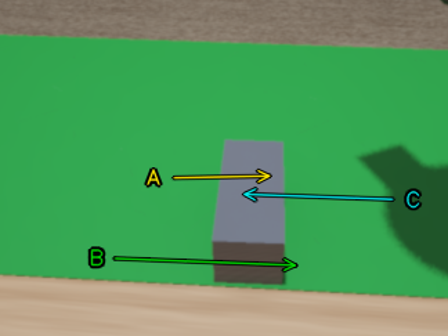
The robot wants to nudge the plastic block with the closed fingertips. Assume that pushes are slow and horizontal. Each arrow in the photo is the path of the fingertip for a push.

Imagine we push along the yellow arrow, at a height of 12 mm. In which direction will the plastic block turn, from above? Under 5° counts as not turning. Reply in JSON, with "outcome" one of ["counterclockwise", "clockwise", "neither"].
{"outcome": "clockwise"}

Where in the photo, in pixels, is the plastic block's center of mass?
[251, 206]

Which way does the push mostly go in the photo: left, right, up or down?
right

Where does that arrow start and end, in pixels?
From [173, 177] to [269, 176]
